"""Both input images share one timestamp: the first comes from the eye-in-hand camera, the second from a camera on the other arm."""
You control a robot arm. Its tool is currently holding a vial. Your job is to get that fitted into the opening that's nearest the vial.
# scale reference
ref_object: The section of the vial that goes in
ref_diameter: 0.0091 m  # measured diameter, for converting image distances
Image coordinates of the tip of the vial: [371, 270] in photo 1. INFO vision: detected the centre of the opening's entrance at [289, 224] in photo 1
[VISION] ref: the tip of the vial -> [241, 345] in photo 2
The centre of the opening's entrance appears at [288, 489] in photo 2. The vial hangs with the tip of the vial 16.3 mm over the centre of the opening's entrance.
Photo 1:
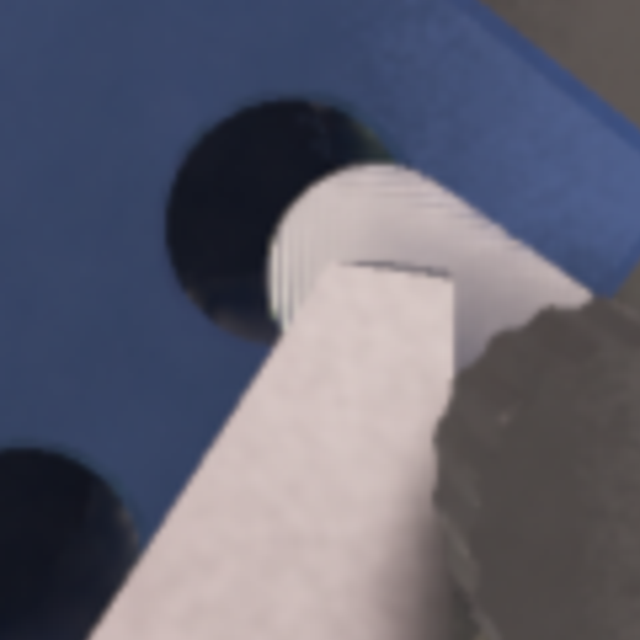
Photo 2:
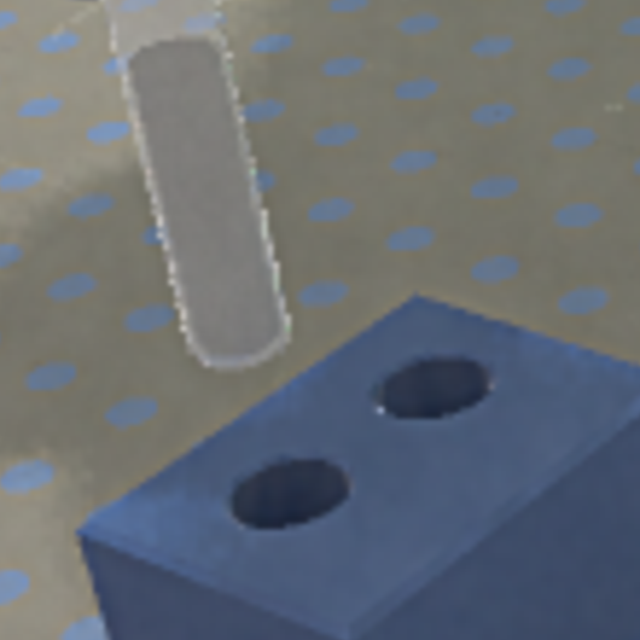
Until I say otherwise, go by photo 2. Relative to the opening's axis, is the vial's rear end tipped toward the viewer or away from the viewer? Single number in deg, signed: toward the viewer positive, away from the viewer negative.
0
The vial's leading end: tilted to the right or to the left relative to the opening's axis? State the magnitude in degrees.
1° left
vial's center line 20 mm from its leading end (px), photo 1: [457, 349]
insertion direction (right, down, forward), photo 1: [-0.20, 0.01, 0.98]
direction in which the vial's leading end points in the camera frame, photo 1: [-0.19, 0.00, 0.98]
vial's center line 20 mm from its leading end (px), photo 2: [195, 151]
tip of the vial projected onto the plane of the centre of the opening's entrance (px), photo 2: [278, 491]
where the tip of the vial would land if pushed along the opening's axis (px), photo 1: [311, 222]
